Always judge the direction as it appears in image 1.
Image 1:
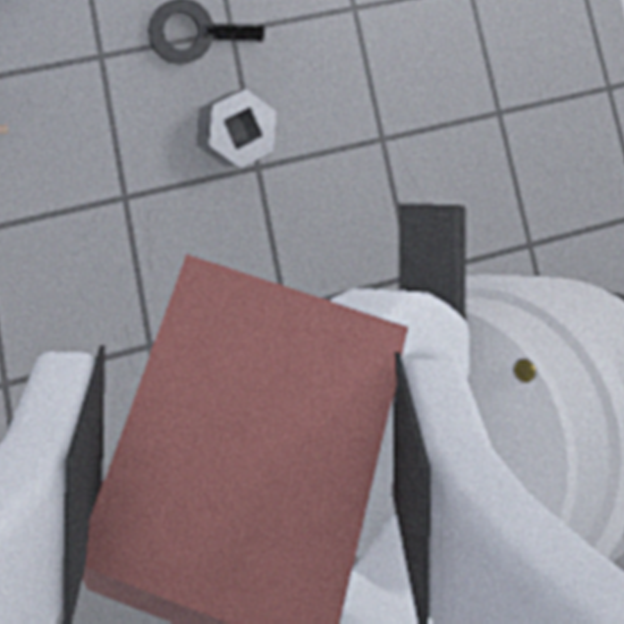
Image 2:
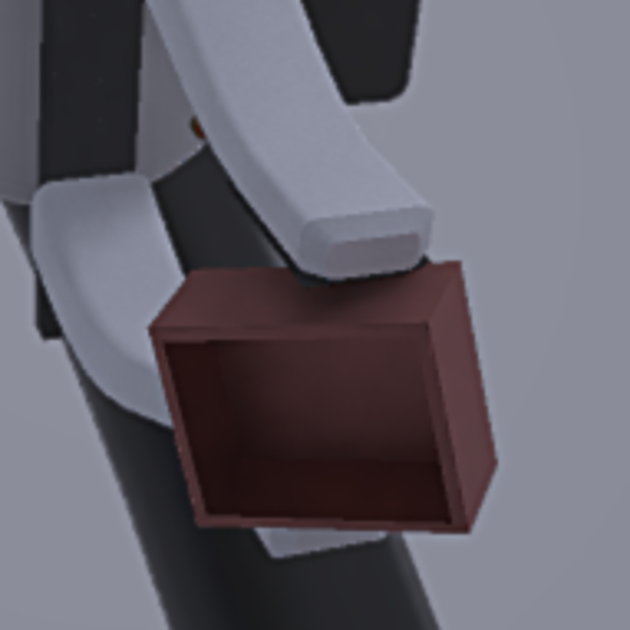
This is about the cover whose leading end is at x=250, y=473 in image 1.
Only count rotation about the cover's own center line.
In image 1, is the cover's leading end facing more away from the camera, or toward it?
away
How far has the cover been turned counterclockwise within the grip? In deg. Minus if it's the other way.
-17
